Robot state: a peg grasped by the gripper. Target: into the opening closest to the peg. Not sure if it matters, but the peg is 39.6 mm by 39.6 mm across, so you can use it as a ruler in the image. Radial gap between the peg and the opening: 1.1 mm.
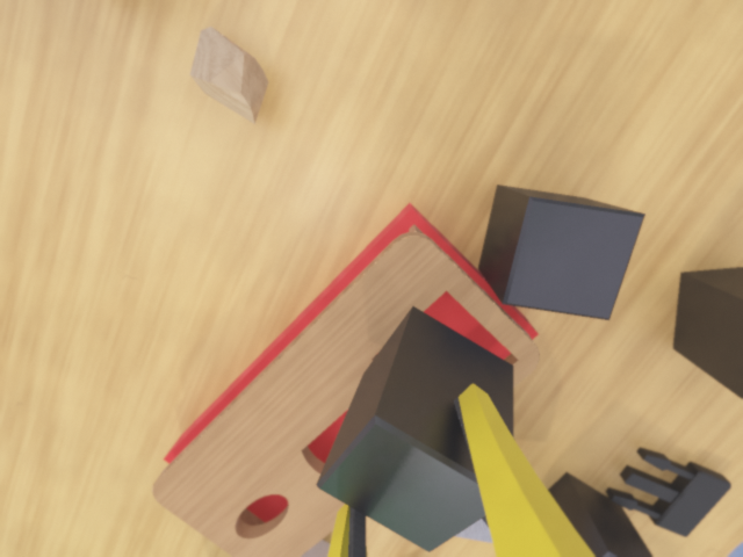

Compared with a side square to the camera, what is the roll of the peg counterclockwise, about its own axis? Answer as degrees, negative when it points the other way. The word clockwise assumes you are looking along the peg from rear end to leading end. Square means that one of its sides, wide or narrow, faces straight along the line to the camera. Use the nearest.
-22
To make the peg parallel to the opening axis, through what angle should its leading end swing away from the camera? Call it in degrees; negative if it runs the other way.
+10
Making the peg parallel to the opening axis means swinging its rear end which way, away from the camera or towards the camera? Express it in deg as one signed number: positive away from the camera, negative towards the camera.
-10
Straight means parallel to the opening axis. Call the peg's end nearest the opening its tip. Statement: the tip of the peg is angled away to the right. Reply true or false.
true
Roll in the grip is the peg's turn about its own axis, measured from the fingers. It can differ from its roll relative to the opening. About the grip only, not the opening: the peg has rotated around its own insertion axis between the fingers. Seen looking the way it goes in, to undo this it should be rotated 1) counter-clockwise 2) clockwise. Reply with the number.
2
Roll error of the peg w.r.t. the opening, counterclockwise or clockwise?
counterclockwise
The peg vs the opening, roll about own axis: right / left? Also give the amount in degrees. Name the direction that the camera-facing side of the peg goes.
left, 15 degrees
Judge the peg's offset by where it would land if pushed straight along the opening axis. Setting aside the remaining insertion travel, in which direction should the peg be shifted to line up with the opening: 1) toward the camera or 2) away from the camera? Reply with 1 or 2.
2
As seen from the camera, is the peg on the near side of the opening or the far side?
near
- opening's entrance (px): [444, 359]
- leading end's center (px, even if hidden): [433, 367]
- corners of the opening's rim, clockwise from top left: [371, 359], [446, 290], [518, 360], [442, 422]
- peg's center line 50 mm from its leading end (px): [405, 492]
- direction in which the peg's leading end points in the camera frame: [0.27, -0.50, 0.82]
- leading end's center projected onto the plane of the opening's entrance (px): [430, 348]
